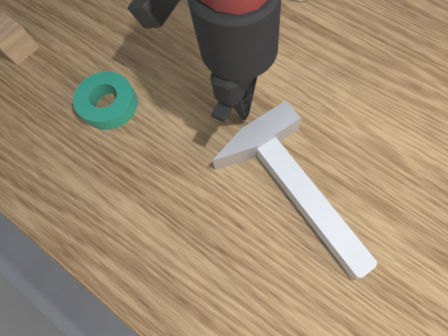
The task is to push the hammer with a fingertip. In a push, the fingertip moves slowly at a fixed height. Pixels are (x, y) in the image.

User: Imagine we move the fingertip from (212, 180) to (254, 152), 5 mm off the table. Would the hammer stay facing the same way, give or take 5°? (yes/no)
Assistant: no
